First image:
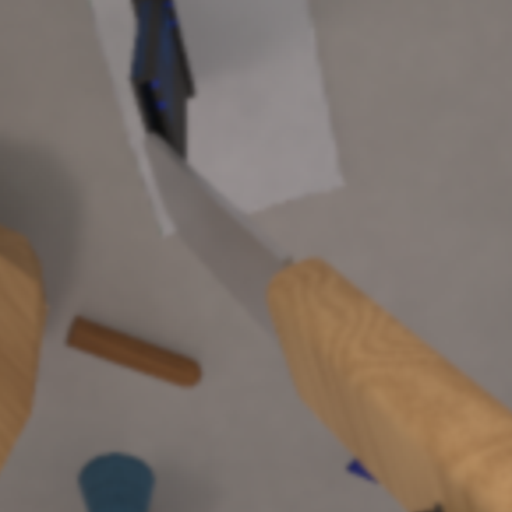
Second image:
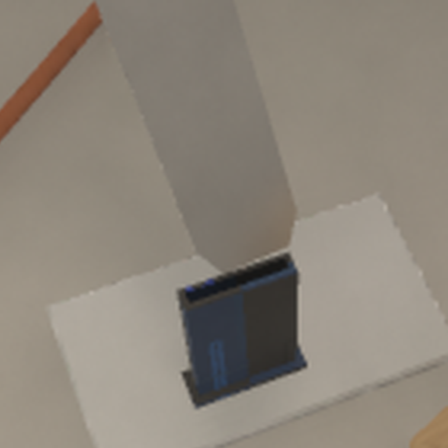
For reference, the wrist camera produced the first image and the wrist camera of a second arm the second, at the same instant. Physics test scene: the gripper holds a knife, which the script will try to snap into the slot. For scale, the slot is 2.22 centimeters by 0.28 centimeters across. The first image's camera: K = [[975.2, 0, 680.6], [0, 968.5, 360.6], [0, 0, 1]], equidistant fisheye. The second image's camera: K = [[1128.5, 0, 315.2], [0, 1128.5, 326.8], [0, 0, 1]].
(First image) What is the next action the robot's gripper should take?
Swing the knife's tail end 16° to the left and 12° further from the camera, pivoting on its tip. Move the knife 1 mm to the right and 4 mm nearer to the camera. Then slide it straight in.
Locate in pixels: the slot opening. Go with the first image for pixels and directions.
(159, 132)
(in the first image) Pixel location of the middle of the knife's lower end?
(154, 173)
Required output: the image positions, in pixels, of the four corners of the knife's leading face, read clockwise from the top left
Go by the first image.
(142, 141), (145, 139), (167, 205), (163, 207)
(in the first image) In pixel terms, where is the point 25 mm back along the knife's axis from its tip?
(194, 214)
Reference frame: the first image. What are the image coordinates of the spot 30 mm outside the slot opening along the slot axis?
(156, 212)
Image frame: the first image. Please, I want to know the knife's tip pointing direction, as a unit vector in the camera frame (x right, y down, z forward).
[-0.69, -0.43, 0.58]
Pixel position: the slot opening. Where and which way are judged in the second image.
(237, 280)
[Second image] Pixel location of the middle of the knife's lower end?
(256, 259)
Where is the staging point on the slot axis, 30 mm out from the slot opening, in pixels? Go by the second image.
(231, 200)
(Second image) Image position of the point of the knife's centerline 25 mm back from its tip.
(222, 163)
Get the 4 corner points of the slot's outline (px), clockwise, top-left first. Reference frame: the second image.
(184, 292), (285, 257), (290, 268), (189, 303)
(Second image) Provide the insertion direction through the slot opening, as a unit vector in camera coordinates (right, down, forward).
[-0.03, 0.44, 0.90]
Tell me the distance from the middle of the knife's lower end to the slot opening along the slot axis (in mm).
9
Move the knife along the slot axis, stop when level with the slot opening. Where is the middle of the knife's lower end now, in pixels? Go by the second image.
(257, 281)
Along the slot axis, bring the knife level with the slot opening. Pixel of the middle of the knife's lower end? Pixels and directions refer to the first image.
(155, 150)
